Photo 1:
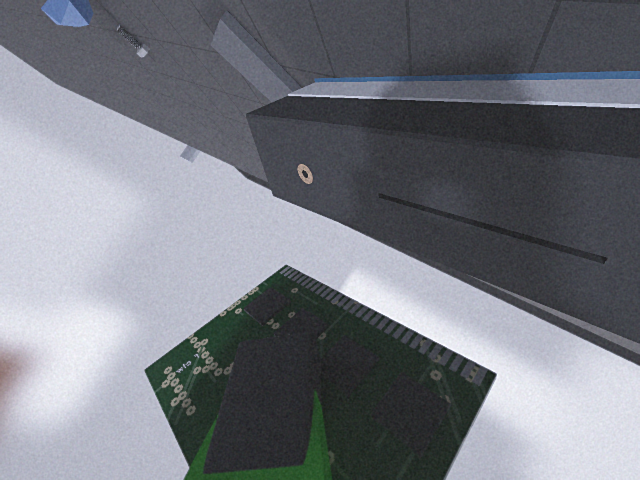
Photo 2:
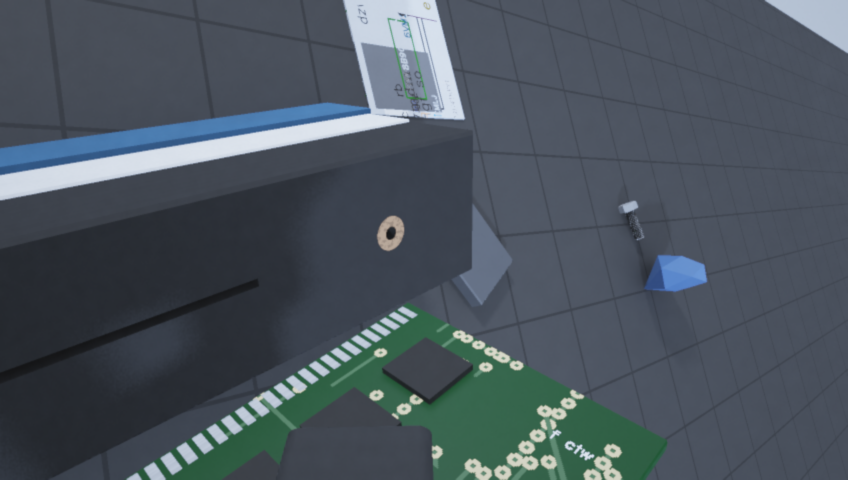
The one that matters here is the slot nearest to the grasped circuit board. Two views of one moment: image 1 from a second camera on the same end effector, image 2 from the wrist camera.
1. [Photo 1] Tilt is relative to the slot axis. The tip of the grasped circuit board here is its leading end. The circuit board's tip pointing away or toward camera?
away
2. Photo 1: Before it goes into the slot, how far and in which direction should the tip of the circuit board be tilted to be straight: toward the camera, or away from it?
3° toward the camera
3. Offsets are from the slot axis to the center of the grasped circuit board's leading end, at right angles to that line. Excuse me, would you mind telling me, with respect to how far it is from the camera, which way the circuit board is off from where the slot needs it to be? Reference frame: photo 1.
Too far from the camera
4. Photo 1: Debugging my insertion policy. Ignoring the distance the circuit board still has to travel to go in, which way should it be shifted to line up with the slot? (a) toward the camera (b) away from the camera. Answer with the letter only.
a
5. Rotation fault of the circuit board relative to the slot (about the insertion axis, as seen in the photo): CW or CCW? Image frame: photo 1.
CCW
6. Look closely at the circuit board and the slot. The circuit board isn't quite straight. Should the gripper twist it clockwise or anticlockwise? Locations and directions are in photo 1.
clockwise
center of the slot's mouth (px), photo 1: [466, 220]
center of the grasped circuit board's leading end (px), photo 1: [361, 304]
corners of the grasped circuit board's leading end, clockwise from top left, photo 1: [288, 264], [491, 369], [490, 374], [289, 268]
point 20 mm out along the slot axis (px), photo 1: [431, 261]
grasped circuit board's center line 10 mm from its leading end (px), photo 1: [334, 332]
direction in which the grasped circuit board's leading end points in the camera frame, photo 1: [0.69, -0.52, 0.50]
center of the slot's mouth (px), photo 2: [106, 338]
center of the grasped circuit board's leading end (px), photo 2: [252, 403]
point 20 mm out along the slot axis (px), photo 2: [147, 386]
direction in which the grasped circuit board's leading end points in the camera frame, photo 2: [-0.71, -0.30, 0.63]
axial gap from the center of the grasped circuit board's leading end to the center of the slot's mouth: 39.4 mm
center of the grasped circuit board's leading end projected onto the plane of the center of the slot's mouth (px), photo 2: [147, 309]
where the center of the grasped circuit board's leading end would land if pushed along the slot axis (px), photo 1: [439, 220]
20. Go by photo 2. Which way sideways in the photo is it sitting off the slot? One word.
right
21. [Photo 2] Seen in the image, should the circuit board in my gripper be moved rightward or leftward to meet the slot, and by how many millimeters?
Leftward, 7.5 mm
